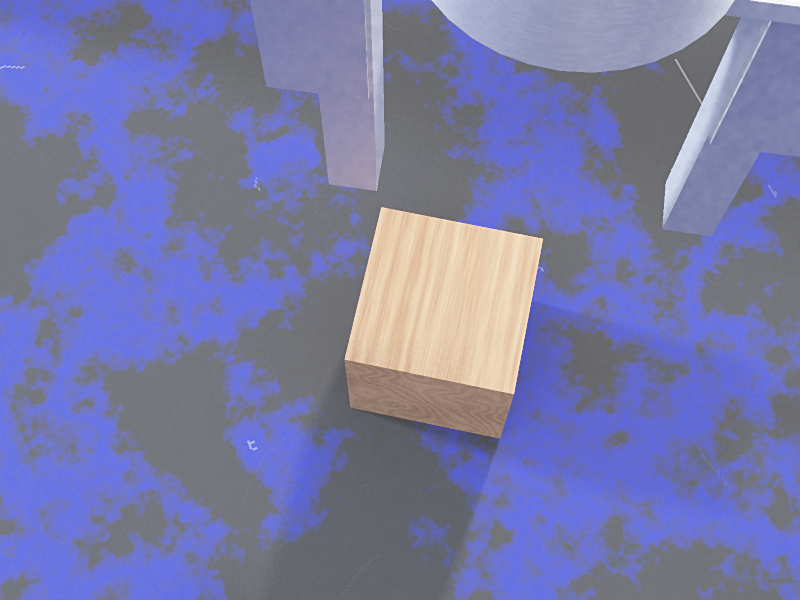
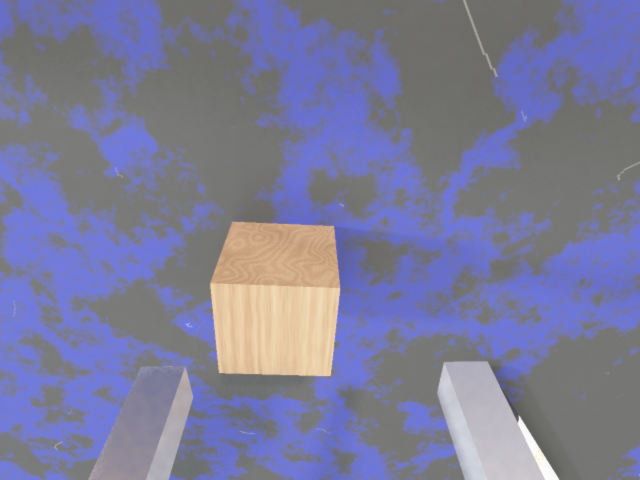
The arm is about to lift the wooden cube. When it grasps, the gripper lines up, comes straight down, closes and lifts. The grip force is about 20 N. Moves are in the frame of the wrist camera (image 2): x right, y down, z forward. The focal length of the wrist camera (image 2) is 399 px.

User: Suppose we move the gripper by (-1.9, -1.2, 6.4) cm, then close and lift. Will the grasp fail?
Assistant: No.

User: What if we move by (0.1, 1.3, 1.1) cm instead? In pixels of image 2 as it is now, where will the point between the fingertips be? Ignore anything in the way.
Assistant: (318, 408)

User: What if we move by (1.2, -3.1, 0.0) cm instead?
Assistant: (358, 267)
